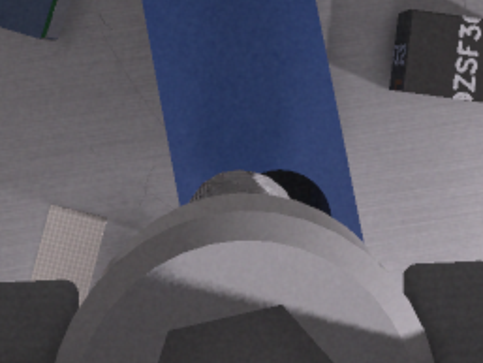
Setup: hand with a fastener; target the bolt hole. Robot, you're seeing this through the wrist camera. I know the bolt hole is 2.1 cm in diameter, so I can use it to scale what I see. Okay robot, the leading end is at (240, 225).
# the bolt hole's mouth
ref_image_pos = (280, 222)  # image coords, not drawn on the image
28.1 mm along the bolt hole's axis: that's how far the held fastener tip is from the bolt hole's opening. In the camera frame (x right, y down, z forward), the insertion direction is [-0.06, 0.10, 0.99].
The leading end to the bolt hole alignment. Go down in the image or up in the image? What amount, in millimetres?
3.3 mm down

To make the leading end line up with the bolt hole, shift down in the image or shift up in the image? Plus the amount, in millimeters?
3.3 mm down

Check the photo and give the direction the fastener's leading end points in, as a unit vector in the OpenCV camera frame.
[-0.06, 0.10, 0.99]

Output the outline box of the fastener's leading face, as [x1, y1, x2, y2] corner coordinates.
[188, 173, 291, 278]

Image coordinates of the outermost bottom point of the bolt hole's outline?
(280, 275)

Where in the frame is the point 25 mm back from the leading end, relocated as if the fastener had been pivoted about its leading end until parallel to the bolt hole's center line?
(241, 249)

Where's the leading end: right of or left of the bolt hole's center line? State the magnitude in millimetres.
8.1 mm left

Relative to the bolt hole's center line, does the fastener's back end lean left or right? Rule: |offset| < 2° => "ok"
ok
